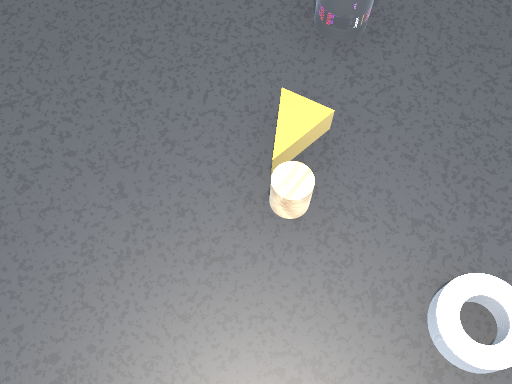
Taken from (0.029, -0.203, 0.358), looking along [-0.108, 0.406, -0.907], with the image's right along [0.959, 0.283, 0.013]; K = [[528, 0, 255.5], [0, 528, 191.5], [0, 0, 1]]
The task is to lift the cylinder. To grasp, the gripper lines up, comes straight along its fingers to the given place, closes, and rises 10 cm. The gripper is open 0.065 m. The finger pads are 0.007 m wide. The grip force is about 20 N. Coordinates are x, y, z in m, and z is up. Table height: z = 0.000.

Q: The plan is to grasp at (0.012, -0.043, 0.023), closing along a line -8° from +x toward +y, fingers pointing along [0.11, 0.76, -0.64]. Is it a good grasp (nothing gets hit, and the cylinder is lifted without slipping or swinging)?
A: Yes.
